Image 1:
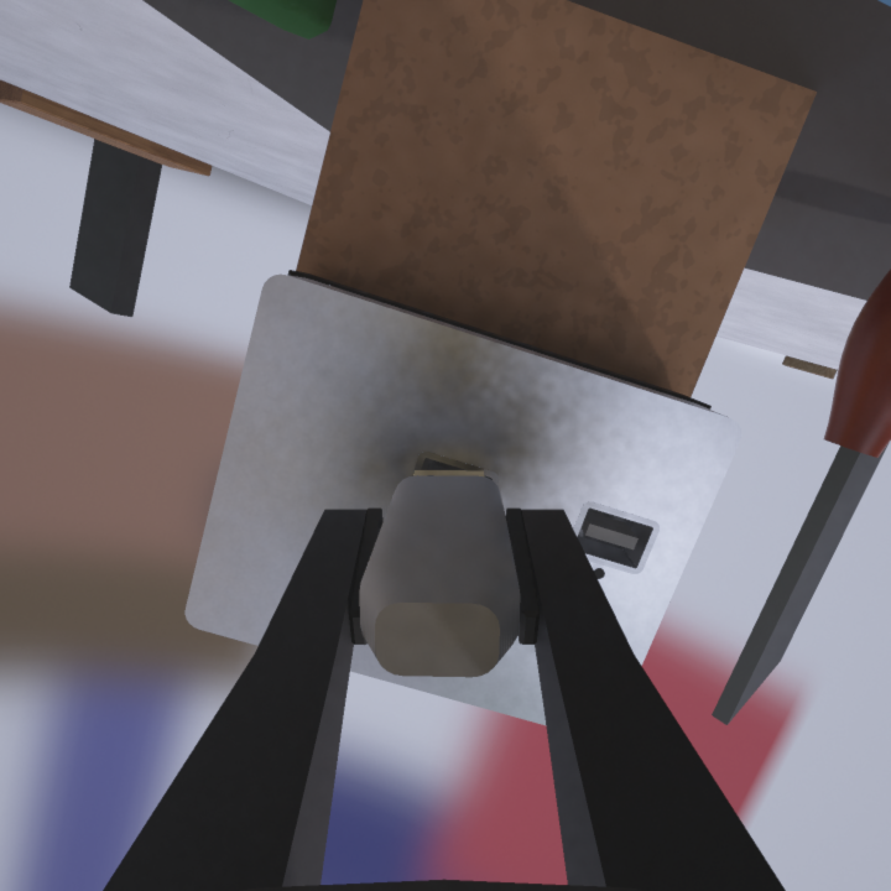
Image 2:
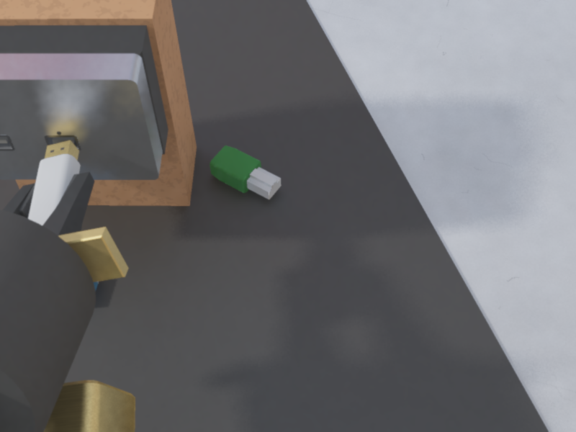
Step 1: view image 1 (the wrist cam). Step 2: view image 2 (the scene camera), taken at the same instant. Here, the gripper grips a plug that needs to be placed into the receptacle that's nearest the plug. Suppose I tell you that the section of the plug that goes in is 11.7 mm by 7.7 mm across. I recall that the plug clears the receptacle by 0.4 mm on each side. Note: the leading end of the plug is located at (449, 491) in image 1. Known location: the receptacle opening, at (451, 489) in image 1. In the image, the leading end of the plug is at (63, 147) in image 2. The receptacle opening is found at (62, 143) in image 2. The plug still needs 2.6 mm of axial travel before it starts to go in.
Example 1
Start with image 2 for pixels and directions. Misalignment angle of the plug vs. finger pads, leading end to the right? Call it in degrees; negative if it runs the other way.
-1.8

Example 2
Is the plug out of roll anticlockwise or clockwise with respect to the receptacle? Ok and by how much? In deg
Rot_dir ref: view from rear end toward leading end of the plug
17.5° anticlockwise

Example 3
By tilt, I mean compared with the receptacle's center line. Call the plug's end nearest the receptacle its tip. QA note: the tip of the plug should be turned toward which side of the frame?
Right

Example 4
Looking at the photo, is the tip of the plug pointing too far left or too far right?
It's pointing too far left.

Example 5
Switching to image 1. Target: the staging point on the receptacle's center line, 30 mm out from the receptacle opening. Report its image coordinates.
(454, 559)

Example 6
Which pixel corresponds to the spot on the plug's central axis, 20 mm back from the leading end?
(445, 533)

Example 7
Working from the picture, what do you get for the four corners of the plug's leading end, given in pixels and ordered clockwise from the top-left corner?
(414, 469), (483, 470), (483, 513), (415, 512)

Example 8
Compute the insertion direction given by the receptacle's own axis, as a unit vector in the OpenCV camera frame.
[0.00, -0.23, 0.97]

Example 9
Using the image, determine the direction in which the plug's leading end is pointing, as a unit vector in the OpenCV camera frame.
[0.03, -0.23, 0.97]

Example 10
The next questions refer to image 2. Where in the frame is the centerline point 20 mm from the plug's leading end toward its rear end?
(56, 183)

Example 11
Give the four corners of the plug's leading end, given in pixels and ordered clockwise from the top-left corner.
(47, 145), (70, 139), (79, 150), (56, 155)

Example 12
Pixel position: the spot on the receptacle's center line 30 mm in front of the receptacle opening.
(50, 196)

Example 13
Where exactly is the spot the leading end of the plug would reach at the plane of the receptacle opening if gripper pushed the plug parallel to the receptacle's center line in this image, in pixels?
(64, 143)

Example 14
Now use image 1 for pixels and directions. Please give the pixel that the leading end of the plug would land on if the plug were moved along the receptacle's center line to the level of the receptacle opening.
(449, 487)

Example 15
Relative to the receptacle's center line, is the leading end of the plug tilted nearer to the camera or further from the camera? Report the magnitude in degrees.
0.4° further

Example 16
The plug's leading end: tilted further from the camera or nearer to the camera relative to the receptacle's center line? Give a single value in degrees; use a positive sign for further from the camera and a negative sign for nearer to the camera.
0.4
